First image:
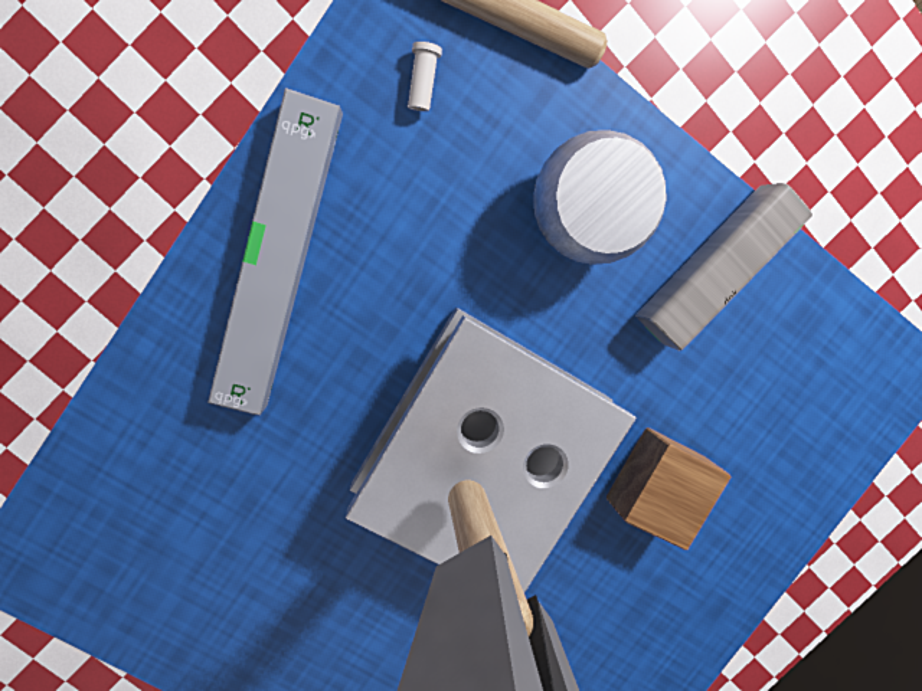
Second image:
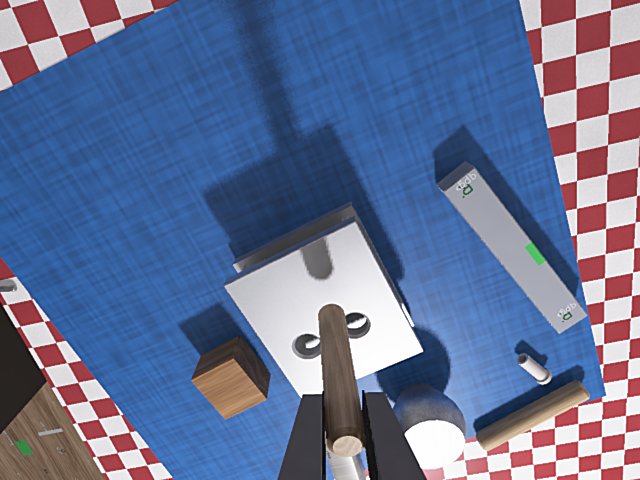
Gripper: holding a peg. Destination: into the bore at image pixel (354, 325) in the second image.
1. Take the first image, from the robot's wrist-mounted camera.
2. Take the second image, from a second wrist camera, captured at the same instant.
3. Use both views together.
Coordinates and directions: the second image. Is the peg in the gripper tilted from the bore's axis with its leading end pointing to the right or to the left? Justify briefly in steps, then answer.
Leading end at (331, 313)
50 mm back along its center line: (341, 396)
If it were straight, that would be at (335, 393)
The difference has a component of 5.9 px to the right
At about 3.03 px/mm, that's 5.9 / 3.03 = 1.9 mm
Its tail end leans asin(1.9 / 50) = 2° that way, so its leading end points to the left
Final answer: left
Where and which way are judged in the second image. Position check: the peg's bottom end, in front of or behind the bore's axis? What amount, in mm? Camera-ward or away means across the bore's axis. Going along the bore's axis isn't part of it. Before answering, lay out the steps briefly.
The second image: leading end at (331, 313), bore at (354, 325)
The first image: leading end at (466, 496), bore at (480, 430)
Let g be the gap along the axis, d the offset away from the second image's camera, and s the offset to the right in the second image
s ≈ -10.3 mm
In the second image it looks -6.6 mm out along the axis: 0.55 g + 0.83 d + 0.04 s = -6.6
In the first image it looks -12.3 mm across the axis (right is positive): 0.97 d - 0.24 s = -12.3
Solving: g = 11.7 mm, d = -15.2 mm
Final answer: 15.2 mm in front
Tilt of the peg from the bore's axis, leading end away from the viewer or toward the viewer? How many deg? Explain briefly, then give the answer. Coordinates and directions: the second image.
If it were straight, the peg would be seen about 32° from end-on
It's seen about 33° from end-on
Its tail end leans 33 - 32 = 1° away from the viewer, so its leading end points toward the viewer
Final answer: 1° toward
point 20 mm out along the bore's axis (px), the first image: (490, 451)
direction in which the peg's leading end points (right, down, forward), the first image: [-0.11, -0.13, 0.99]
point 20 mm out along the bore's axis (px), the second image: (358, 351)
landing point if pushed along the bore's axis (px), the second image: (330, 299)
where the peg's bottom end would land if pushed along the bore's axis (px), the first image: (462, 481)
